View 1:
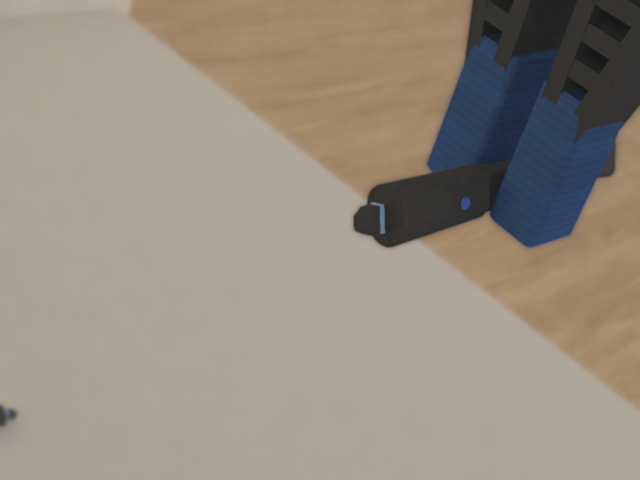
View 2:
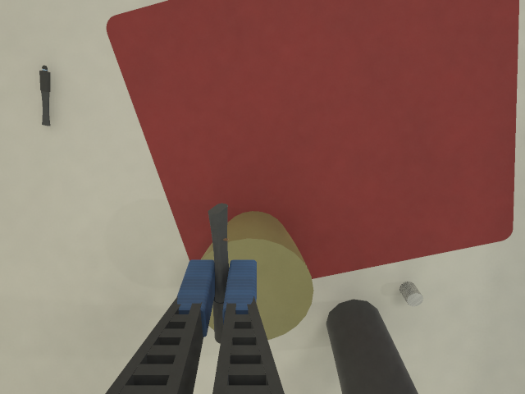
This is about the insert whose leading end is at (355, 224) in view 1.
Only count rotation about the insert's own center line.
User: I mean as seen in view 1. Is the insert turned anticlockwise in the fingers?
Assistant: yes
